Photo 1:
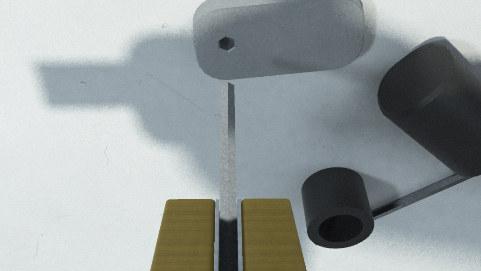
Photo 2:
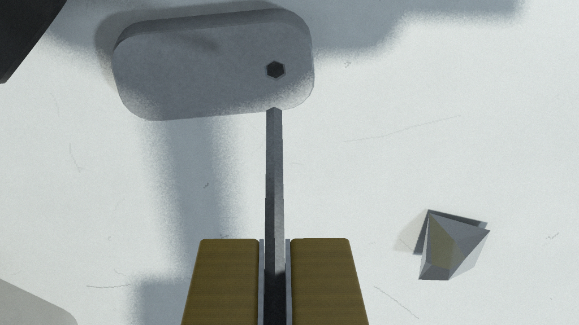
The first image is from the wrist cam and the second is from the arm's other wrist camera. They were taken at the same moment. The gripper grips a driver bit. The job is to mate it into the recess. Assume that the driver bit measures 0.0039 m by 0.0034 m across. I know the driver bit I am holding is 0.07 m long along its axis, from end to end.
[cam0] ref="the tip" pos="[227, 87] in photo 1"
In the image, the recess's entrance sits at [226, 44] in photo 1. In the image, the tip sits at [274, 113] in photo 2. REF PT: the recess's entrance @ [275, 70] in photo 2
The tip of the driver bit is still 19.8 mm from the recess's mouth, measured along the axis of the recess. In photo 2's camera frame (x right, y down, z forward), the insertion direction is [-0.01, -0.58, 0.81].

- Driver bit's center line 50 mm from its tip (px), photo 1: [228, 235]
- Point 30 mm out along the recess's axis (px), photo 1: [228, 113]
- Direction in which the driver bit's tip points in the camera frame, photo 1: [-0.02, -0.63, 0.77]
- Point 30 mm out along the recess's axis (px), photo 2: [273, 139]
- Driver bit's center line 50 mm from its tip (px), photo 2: [274, 291]
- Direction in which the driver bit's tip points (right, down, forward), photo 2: [-0.02, -0.63, 0.77]
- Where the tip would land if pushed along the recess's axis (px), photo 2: [275, 70]
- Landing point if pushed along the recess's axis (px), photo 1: [226, 44]
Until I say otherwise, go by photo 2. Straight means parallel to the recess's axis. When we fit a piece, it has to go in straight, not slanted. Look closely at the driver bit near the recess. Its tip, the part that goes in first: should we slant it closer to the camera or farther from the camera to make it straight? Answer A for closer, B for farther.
B
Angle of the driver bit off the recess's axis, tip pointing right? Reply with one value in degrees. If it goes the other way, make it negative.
-0.9
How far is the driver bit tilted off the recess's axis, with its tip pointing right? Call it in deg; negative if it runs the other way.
-0.9
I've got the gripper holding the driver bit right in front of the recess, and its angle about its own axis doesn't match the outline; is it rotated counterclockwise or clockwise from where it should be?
It's rotated 6.4° clockwise from where it should be.
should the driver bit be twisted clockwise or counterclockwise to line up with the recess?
counterclockwise
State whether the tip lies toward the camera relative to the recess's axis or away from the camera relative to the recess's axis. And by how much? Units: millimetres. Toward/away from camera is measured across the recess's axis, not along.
0 mm
